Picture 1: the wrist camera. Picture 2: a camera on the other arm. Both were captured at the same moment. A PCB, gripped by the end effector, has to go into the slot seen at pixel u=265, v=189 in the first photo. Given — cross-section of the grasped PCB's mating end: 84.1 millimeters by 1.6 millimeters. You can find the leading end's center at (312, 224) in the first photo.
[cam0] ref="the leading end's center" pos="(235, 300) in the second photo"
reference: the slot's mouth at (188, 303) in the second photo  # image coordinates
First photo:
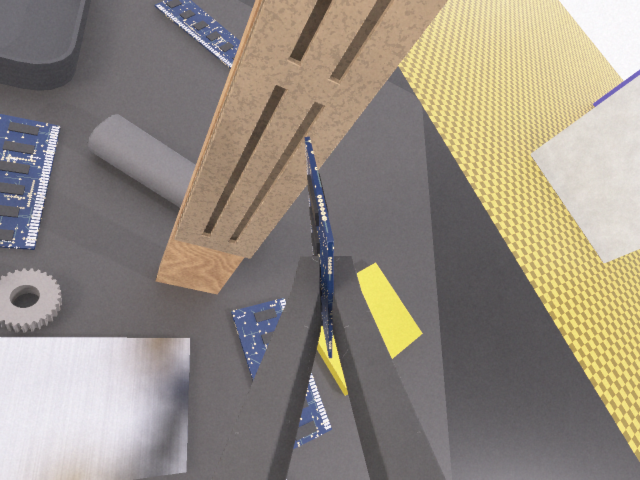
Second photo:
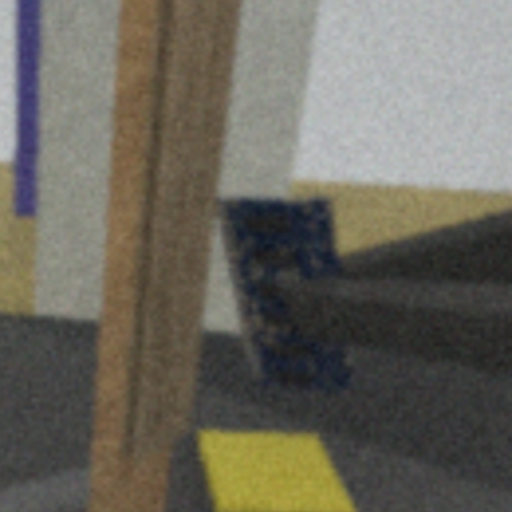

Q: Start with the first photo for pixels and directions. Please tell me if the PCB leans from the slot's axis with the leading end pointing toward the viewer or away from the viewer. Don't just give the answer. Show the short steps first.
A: Leading end at (312, 224)
30 mm back along its center line: (326, 296)
If it were straight, that would be at (308, 299)
The difference has a component of 2.9 px toward the viewer
At about 1.23 px/mm, that's 2.9 / 1.23 = 2.4 mm
Its tail end leans asin(2.4 / 30) = 5° that way, so its leading end points away from the viewer
=> Away
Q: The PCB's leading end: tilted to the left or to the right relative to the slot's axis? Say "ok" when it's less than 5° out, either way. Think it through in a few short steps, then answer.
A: Leading end at (312, 224)
30 mm back along its center line: (326, 296)
If it were straight, that would be at (308, 299)
The difference has a component of 17.1 px to the right
At about 3.01 px/mm, that's 17.1 / 3.01 = 5.7 mm
Its tail end leans asin(5.7 / 30) = 11° that way, so its leading end points to the left
=> Left
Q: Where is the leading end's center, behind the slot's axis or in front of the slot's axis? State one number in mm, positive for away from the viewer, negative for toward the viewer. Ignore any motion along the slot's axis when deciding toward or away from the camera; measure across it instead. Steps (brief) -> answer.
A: The first photo: leading end at (312, 224), slot at (265, 189)
The second photo: leading end at (235, 300), slot at (188, 303)
Let g be the gap along the axis, d the offset away from the first photo's camera, and s the offset to the right in the first photo
s ≈ 18.0 mm
In the first photo it looks 10.3 mm out along the axis: 0.79 g + 0.61 d - 0.05 s = 10.3
In the second photo it looks -5.2 mm across the axis (down is positive): 0.76 d - 0.65 s = -5.2
Solving: g = 7.6 mm, d = 8.6 mm
=> 8.6
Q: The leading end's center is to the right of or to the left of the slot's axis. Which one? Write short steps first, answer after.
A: Leading end at (312, 224), slot at (265, 189)
Gap along the axis ≈ 7.5 mm
Pushed straight in, it lands at (313, 208)
Its miss has a component of 48.9 px to the right
Scale that way ≈ 2.72 px/mm
Offset = 48.9 / 2.72 = 18.0 mm
=> Right
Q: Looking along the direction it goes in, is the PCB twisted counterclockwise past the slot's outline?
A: Yes.
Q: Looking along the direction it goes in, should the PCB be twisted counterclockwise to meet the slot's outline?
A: No.
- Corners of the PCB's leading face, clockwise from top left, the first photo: (304, 141), (310, 141), (317, 277), (314, 277)
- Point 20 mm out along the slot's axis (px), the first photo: (259, 237)
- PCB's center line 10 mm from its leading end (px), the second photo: (263, 301)
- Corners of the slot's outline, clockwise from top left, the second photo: (200, 173), (205, 172), (178, 414), (173, 417)
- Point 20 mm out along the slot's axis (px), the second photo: (240, 317)
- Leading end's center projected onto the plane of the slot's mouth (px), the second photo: (217, 295)
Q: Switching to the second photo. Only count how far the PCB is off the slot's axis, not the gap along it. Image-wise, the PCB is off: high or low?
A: High
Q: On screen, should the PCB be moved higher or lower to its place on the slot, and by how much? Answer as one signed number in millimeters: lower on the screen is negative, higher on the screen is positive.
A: -5.0 mm
